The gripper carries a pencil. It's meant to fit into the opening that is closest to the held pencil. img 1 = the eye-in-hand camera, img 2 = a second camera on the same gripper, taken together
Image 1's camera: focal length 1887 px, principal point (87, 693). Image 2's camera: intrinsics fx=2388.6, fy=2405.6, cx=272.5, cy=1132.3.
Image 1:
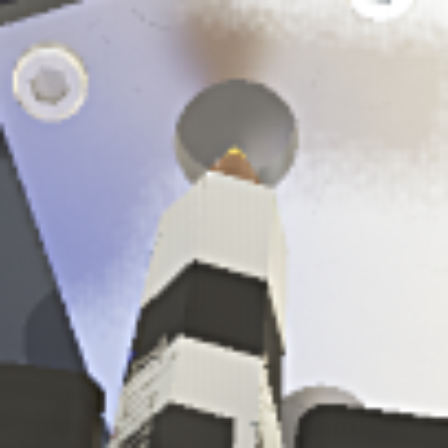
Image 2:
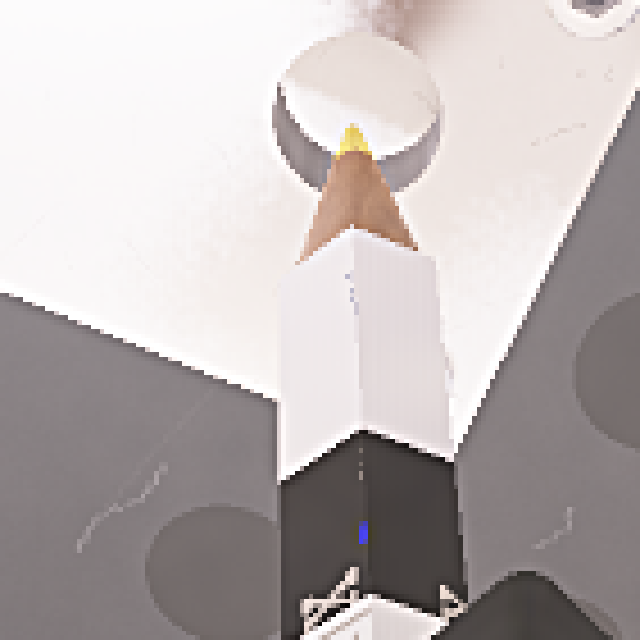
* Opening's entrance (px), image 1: (236, 141)
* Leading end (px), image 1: (235, 153)
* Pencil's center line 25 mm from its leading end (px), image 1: (223, 247)
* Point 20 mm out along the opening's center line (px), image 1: (238, 233)
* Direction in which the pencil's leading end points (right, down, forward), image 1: [0.10, -0.53, 0.84]
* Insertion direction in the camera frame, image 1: [0.05, -0.60, 0.80]
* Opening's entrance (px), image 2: (357, 119)
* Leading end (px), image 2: (352, 132)
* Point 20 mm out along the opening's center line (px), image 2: (332, 273)
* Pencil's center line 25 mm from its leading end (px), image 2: (363, 340)
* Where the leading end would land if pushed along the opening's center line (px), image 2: (355, 116)
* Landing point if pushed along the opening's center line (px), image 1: (235, 144)

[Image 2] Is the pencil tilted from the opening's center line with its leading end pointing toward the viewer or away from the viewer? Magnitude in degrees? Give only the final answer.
0°

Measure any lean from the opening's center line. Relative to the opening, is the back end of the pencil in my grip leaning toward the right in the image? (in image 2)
Yes

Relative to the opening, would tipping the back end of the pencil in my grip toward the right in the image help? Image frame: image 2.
No

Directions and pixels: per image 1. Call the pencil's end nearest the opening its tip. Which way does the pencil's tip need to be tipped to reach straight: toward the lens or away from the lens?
Toward the lens, by 5°.

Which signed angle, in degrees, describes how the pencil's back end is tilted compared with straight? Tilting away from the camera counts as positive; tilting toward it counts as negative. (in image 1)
-5°
